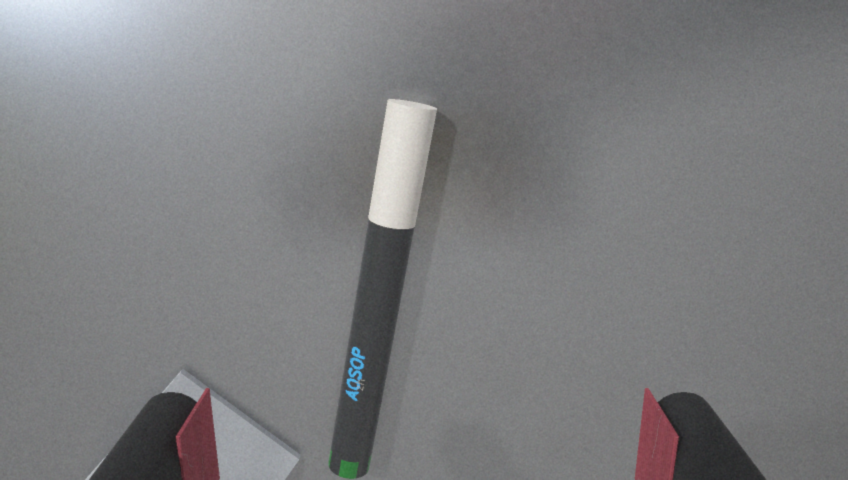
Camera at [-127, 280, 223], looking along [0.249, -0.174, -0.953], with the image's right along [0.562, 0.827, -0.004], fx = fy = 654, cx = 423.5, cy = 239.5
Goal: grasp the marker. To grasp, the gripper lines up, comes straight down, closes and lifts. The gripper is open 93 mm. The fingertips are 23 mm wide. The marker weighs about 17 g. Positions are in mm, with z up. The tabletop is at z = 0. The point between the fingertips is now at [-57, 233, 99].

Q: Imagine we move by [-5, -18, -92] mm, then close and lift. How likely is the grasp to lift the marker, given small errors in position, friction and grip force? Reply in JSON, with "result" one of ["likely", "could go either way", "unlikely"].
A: {"result": "likely"}

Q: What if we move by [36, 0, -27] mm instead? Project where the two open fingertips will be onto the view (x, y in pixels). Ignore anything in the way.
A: [331, 470] and [672, 470]
